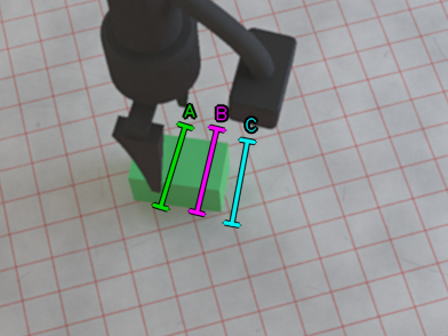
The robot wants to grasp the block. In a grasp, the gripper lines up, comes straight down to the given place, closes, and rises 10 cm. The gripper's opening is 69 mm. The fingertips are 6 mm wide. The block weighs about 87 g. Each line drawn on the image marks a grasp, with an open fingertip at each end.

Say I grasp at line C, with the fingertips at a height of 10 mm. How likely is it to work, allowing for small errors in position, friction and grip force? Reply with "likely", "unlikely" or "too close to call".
unlikely
